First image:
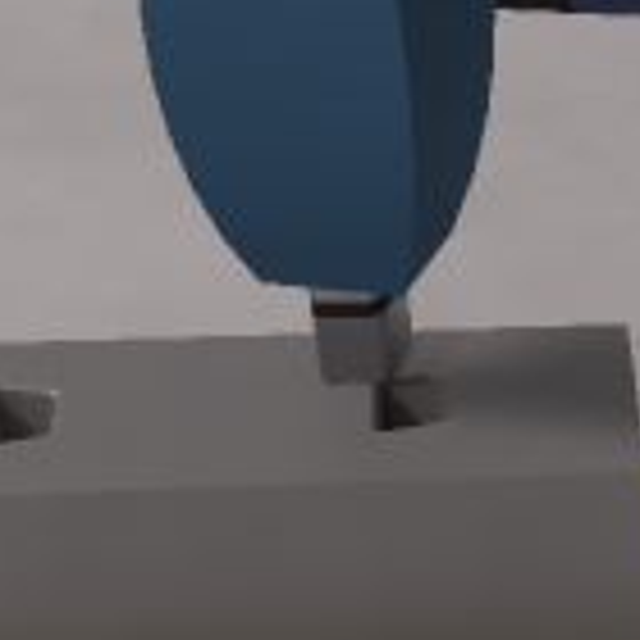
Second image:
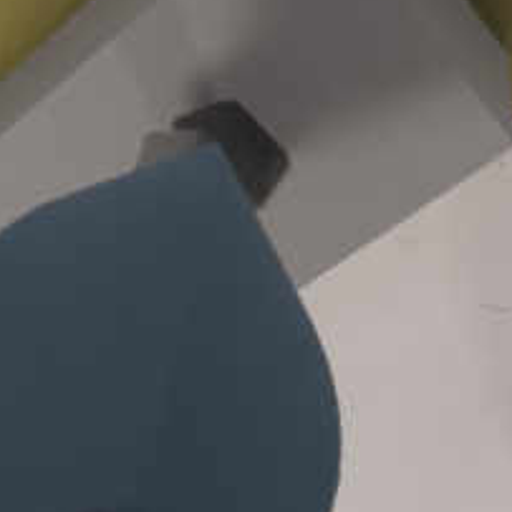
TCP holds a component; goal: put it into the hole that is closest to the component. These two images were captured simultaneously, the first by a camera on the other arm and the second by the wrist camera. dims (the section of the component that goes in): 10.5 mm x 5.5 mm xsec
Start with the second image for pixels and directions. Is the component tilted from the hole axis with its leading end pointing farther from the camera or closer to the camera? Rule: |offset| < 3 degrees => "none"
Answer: none

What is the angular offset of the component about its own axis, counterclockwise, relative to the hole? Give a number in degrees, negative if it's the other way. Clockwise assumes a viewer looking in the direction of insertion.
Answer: -18

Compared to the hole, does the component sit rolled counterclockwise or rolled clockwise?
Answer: clockwise

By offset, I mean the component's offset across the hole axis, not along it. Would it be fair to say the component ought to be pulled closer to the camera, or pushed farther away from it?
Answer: pulled

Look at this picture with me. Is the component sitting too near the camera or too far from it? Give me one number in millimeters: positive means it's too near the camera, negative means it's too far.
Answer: -2 mm
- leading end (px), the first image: (371, 361)
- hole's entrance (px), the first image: (410, 400)
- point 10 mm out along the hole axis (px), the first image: (396, 283)
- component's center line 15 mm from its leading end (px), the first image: (348, 181)
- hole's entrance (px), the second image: (239, 150)
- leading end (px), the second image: (199, 174)
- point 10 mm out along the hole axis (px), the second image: (227, 215)
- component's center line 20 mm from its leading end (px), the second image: (167, 319)
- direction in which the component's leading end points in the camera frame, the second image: [0.03, -0.72, 0.69]
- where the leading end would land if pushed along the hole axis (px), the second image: (203, 156)
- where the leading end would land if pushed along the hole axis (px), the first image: (375, 393)
